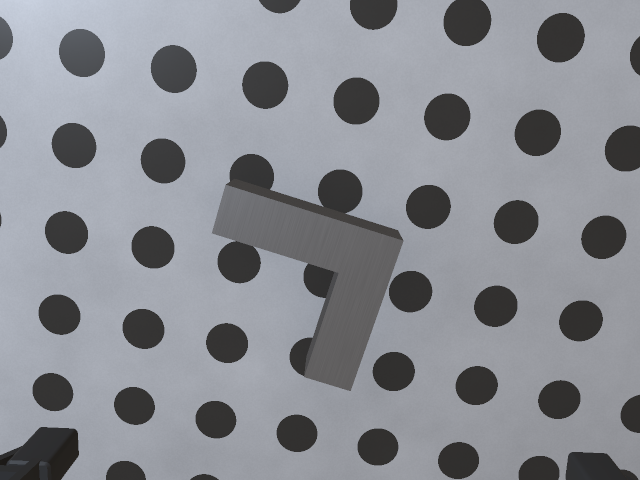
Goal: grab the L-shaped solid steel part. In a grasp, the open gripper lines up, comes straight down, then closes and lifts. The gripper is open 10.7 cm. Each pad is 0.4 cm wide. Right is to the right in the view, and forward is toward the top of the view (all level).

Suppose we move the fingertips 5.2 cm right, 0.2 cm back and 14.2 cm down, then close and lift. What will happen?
It's held firmly, and lifts cleanly.

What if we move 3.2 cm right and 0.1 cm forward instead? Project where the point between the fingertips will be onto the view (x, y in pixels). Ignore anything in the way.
(467, 452)

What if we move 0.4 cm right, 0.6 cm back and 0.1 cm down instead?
(337, 474)

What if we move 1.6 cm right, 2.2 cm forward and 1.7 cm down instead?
(387, 331)
